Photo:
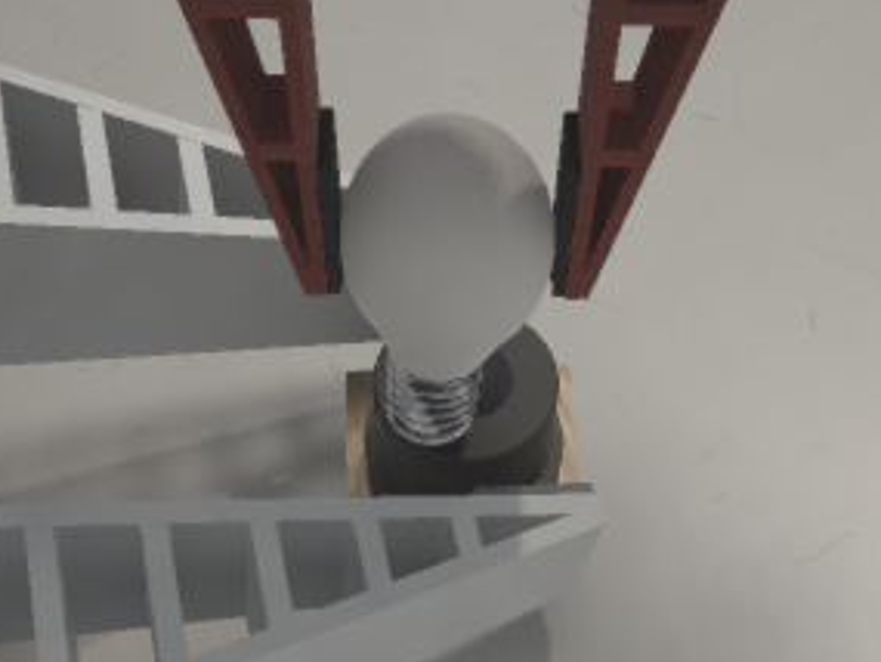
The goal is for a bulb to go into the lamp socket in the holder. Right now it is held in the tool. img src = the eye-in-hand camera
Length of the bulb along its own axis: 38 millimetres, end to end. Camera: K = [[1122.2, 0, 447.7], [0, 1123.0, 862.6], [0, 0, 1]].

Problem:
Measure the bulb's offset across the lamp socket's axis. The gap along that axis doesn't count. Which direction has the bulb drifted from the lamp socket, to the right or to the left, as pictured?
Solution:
It has drifted to the left.
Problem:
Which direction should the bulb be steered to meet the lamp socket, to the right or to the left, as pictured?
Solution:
It should be steered to the right.
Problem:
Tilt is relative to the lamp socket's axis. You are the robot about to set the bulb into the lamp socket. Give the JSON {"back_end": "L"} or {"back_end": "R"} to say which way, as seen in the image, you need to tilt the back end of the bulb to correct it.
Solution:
{"back_end": "L"}
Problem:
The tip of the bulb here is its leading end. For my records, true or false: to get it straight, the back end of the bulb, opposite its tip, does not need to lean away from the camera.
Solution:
True
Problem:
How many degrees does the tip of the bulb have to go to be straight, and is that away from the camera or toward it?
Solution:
4.0°, away from the camera
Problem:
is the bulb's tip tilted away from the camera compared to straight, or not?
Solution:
no
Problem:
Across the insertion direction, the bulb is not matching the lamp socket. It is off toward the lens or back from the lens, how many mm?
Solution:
Toward the lens, 7.3 mm.
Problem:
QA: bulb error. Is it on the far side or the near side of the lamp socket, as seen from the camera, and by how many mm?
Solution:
Near side, 7.3 mm
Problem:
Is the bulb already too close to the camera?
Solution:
Yes
